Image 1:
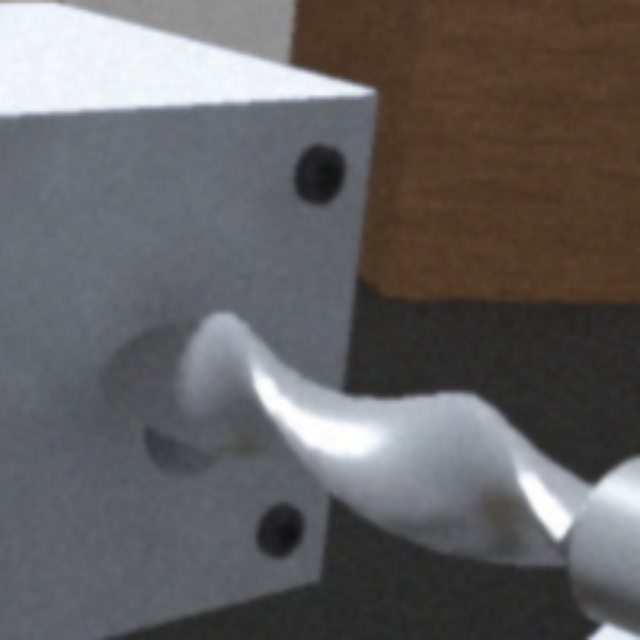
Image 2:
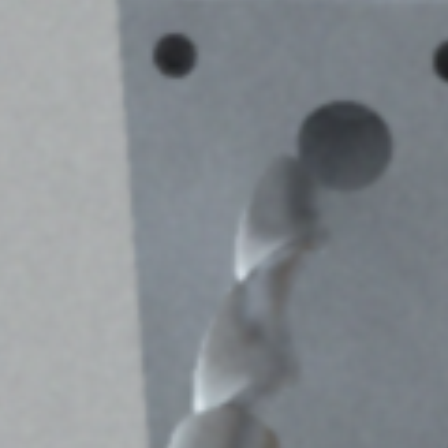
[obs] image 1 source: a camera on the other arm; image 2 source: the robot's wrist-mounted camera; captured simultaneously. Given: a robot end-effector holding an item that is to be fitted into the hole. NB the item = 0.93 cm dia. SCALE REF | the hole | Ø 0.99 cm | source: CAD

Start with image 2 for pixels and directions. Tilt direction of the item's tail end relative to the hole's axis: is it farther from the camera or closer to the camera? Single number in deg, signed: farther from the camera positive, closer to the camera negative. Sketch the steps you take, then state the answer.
If it were straight, the item would be seen about 24° from end-on
It's seen about 30° from end-on
Its tail end leans 30 - 24 = 6° farther from the camera, so its leading end points closer to the camera
=> 6
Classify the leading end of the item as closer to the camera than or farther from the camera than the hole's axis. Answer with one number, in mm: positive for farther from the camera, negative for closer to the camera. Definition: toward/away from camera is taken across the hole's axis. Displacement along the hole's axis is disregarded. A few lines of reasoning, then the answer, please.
Image 2: leading end at (296, 193), hole at (344, 146)
Image 1: leading end at (151, 358), hole at (196, 413)
Let g be the gap along the axis, d the offset away from image 2's camera, and s the offset to the right in image 2
s ≈ -4.3 mm
In image 2 it looks 5.2 mm out along the axis: 0.38 g + 0.92 d + 0.03 s = 5.2
In image 1 it looks -4.4 mm out along the axis: 0.71 g - 0.66 d + 0.24 s = -4.4
Solving: g = 0.5 mm, d = 5.6 mm
=> 5.6
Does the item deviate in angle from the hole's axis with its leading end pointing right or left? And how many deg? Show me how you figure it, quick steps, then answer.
Leading end at (296, 193)
30 mm back along its center line: (253, 355)
If it were straight, that would be at (276, 333)
The difference has a component of 20.3 px left
At about 11.28 px/mm, that's 20.3 / 11.28 = 1.8 mm
Its tail end leans asin(1.8 / 30) = 3° that way, so its leading end points right
=> right, 3 deg
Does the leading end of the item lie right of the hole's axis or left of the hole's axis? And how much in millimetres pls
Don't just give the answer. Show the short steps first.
Leading end at (296, 193), hole at (344, 146)
Gap along the axis ≈ 0.5 mm
Pushed straight in, it lands at (296, 191)
Its miss has a component of 41.9 px left
Scale that way ≈ 9.78 px/mm
Offset = 41.9 / 9.78 = 4.3 mm
=> left, 4.3 mm
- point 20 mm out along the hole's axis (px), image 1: (393, 503)
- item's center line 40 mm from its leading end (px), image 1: (568, 517)
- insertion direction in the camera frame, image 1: [-0.67, -0.36, 0.65]
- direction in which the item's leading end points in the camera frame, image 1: [-0.62, -0.31, 0.72]
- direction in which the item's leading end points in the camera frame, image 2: [0.09, -0.61, 0.78]
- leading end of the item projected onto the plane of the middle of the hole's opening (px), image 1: (147, 356)
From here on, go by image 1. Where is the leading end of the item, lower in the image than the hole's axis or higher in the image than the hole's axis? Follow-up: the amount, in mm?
higher, 2.2 mm
